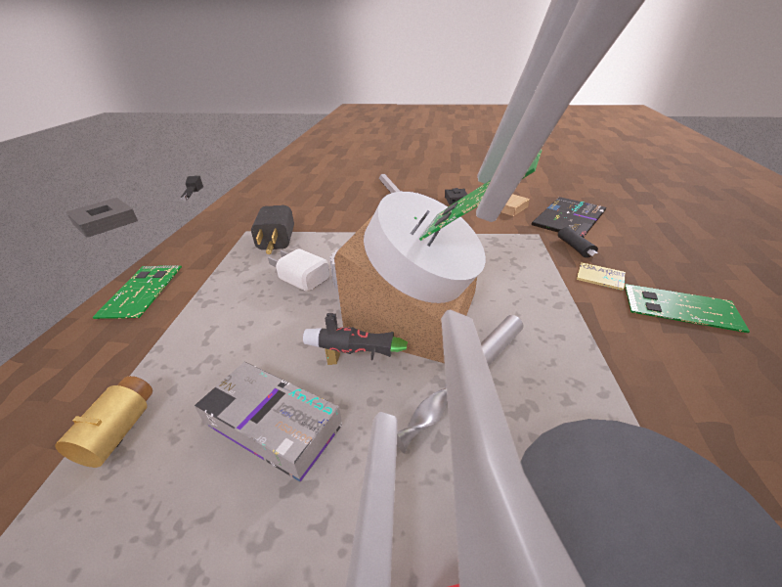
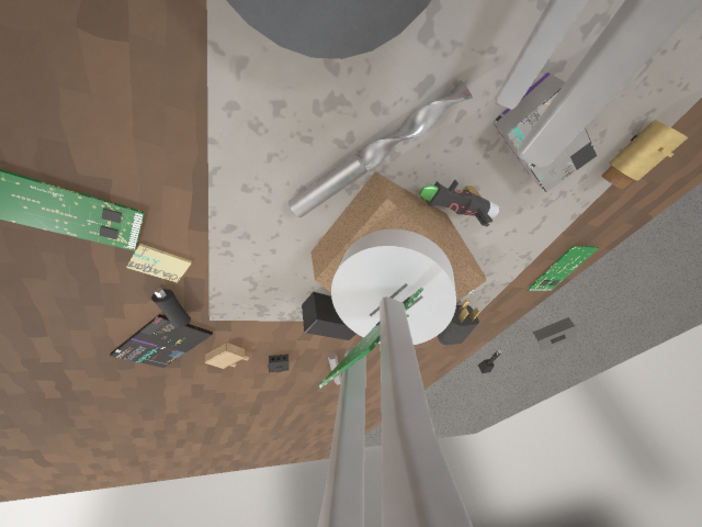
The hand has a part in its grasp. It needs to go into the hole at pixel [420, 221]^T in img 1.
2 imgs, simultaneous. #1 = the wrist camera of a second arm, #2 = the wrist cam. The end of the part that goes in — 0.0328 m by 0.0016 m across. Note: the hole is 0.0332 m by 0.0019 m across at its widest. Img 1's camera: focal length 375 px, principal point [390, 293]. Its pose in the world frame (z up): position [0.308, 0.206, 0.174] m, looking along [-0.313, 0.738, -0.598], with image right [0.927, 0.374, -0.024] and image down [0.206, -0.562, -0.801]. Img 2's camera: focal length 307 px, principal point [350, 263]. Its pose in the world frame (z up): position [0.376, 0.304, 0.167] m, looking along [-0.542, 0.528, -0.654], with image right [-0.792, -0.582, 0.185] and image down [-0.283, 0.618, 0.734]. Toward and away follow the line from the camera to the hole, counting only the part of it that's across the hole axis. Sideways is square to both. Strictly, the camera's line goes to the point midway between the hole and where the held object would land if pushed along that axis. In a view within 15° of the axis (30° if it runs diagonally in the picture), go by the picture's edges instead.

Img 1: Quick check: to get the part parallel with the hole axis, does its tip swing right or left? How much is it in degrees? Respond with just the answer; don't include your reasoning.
right, 21°
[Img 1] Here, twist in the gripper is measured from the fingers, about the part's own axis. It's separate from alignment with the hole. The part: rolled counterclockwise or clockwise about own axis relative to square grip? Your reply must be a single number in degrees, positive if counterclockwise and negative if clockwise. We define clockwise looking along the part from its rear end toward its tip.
-13
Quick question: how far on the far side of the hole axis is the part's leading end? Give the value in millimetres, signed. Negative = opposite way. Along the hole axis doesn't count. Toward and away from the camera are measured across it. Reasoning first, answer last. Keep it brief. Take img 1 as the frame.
Img 1: tip at [429, 227], hole at [420, 221]
Img 2: tip at [401, 304], hole at [402, 312]
Let g be the gap along the axis, d the offset away from img 1's camera, and s the offset to the right in img 1
s ≈ 5.7 mm
In img 1 it looks 0.1 mm out along the axis: 0.86 g + 0.52 d - 0.01 s = 0.1
In img 2 it looks -0.8 mm across the axis (right is positive): -0.58 d - 0.82 s = -0.8
Solving: g = 4.2 mm, d = -6.7 mm
So: -6.7
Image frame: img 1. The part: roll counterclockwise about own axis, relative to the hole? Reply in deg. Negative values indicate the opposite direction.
-1
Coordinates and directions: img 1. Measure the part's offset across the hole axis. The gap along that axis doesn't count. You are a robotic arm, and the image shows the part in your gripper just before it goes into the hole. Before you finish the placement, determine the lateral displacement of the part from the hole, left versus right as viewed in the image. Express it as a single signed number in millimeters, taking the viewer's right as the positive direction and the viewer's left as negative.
+5.7 mm
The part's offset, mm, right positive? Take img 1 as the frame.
5.7 mm
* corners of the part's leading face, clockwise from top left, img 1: [436, 214], [438, 216], [420, 241], [418, 238]
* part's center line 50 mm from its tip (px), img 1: [506, 178]
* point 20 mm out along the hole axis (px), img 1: [437, 195]
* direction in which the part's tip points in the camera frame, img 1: [-0.69, 0.36, 0.63]
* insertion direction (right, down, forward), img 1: [-0.42, 0.60, 0.68]
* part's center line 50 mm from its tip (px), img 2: [361, 348]
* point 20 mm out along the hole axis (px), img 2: [399, 336]
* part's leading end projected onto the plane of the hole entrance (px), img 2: [402, 300]
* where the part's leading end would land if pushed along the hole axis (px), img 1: [425, 232]
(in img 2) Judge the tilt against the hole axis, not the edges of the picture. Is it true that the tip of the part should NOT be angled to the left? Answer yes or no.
no
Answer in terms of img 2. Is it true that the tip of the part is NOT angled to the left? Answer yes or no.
yes
